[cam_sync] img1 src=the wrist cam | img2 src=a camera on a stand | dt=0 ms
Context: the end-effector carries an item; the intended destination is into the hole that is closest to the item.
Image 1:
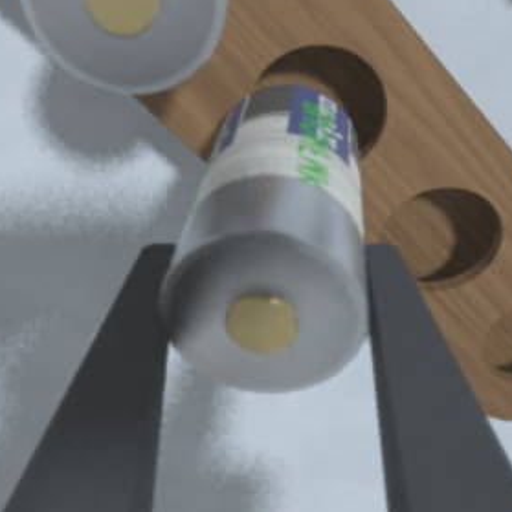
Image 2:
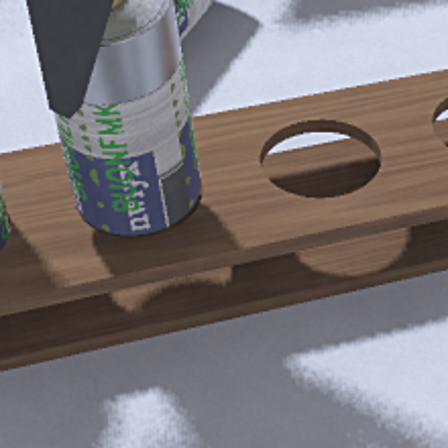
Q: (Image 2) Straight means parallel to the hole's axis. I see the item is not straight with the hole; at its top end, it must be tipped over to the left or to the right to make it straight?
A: It must be tipped to the right.

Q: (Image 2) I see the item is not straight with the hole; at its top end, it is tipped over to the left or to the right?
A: It is tipped to the left.

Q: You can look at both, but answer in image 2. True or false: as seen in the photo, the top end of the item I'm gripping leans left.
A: True

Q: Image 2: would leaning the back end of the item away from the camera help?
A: yes

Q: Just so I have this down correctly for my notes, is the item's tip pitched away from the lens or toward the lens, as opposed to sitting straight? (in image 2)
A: Away

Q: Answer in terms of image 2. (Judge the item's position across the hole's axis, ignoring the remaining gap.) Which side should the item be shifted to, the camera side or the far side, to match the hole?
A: The far side, 7 mm.

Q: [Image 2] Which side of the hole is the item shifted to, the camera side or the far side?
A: The camera side, 7 mm.

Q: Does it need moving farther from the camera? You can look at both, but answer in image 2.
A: Yes.
